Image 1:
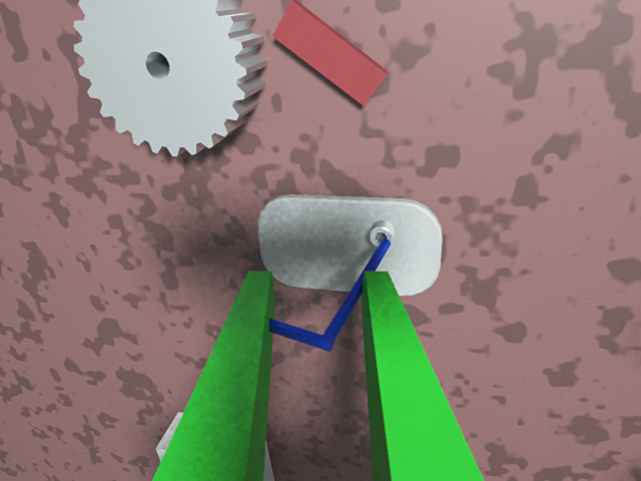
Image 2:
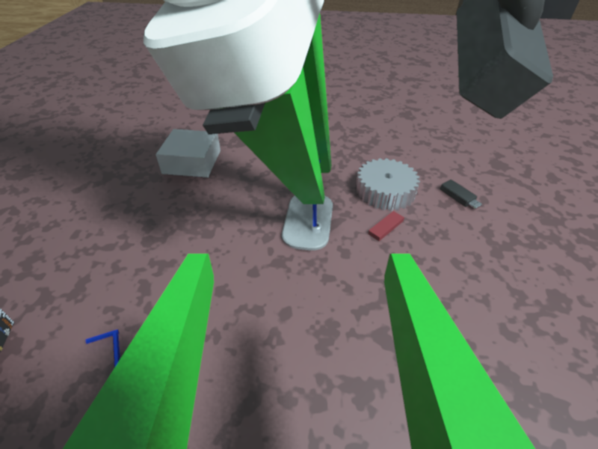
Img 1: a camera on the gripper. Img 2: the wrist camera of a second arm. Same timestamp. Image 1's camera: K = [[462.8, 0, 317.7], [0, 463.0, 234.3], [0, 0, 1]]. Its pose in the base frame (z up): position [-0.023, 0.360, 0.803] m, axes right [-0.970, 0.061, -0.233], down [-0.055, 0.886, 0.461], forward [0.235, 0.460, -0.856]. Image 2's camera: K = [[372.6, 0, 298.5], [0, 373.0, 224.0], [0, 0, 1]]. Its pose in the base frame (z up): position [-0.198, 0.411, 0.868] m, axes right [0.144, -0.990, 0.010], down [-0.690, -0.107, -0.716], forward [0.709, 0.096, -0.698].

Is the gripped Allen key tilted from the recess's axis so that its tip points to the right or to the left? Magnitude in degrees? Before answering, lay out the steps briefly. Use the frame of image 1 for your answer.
Tip at (386, 242)
30 mm back along its center line: (347, 305)
If it were straight, that would be at (372, 302)
The difference has a component of 23.6 px to the left
At about 4.21 px/mm, that's 23.6 / 4.21 = 5.6 mm
Its tail end leans asin(5.6 / 30) = 11° that way, so its tip points to the right
Answer: 11 degrees right

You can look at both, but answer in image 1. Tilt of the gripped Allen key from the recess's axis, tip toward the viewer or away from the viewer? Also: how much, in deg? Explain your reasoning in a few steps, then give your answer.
Tip at (386, 242)
30 mm back along its center line: (347, 305)
If it were straight, that would be at (372, 302)
The difference has a component of 11.0 px away from the viewer
At about 3.35 px/mm, that's 11.0 / 3.35 = 3.3 mm
Its tail end leans asin(3.3 / 30) = 6° that way, so its tip points toward the viewer
Answer: 6 degrees toward

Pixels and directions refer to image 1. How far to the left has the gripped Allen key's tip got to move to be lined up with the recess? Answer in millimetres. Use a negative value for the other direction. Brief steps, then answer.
Tip at (386, 242), recess at (380, 238)
Gap along the axis ≈ 0.4 mm
Pushed straight in, it lands at (386, 241)
Its miss has a component of 6.2 px to the right
Scale that way ≈ 3.45 px/mm
Offset = 6.2 / 3.45 = 1.8 mm
Answer: 1.8

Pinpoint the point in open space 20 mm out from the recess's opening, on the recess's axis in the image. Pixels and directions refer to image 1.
(371, 274)

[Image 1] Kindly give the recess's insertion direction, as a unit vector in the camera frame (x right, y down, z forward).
[0.23, -0.46, 0.86]

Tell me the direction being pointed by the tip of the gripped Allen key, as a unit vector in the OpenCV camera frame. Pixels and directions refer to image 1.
[0.42, -0.50, 0.76]

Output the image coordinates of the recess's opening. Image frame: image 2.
(316, 225)

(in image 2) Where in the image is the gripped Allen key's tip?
(314, 226)

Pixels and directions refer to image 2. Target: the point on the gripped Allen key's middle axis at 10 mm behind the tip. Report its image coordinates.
(314, 213)

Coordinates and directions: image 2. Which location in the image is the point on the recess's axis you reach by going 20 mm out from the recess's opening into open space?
(318, 203)

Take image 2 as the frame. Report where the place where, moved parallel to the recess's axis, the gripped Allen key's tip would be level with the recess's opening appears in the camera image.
(314, 226)

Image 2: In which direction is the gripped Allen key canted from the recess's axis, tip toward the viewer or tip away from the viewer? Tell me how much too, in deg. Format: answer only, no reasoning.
12 degrees toward

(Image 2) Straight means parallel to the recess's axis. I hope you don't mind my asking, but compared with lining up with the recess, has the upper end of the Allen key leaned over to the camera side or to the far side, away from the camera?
Far side
